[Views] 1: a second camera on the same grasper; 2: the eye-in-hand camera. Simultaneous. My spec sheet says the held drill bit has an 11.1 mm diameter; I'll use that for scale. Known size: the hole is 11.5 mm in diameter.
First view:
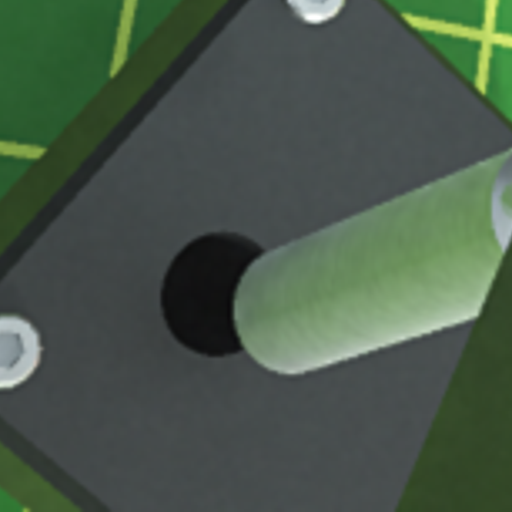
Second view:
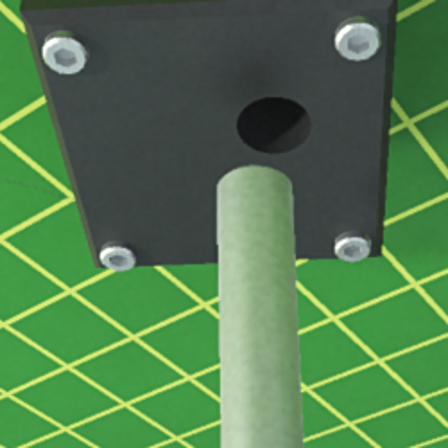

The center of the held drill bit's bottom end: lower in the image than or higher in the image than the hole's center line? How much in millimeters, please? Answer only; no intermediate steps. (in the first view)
2.1 mm lower
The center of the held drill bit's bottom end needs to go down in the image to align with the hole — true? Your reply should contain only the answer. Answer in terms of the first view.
no
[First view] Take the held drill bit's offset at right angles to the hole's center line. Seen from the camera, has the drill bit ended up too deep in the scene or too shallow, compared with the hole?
Too deep
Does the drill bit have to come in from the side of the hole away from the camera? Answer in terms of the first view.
Yes
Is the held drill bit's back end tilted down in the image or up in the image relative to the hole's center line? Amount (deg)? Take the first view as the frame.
7° up
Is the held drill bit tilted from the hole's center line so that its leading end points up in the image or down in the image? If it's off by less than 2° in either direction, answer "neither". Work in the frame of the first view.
down
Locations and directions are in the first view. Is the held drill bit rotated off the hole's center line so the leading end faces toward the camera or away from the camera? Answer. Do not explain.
toward
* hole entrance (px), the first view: [220, 293]
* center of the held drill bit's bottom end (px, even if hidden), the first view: [286, 311]
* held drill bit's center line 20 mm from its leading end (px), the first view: [392, 272]
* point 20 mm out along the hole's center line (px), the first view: [296, 286]
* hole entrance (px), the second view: [274, 126]
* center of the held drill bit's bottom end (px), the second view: [254, 182]
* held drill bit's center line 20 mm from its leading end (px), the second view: [258, 303]
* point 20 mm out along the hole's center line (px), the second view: [275, 225]
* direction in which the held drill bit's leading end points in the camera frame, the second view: [-0.03, -0.93, 0.36]
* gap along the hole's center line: 11.5 mm
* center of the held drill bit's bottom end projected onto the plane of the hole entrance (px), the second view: [254, 126]
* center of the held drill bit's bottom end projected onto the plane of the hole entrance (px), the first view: [243, 314]
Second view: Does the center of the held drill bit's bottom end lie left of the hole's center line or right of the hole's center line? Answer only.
left
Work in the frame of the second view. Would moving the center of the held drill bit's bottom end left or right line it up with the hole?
right
